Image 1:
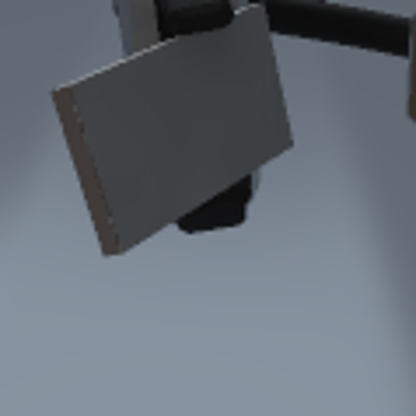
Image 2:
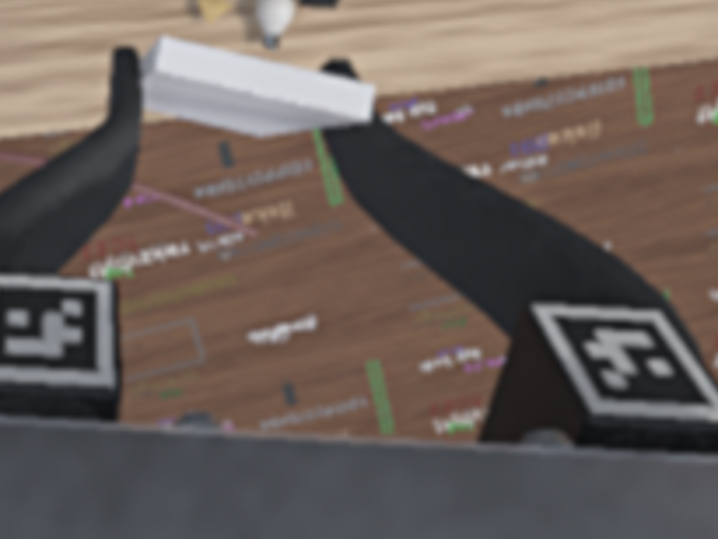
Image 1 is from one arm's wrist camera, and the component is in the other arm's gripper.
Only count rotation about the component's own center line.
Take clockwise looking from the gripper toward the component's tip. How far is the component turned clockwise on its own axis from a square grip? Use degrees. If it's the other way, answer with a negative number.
10
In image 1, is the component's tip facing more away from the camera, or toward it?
Toward
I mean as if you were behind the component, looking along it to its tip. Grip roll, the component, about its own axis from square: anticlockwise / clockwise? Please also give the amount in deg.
Clockwise, 10°
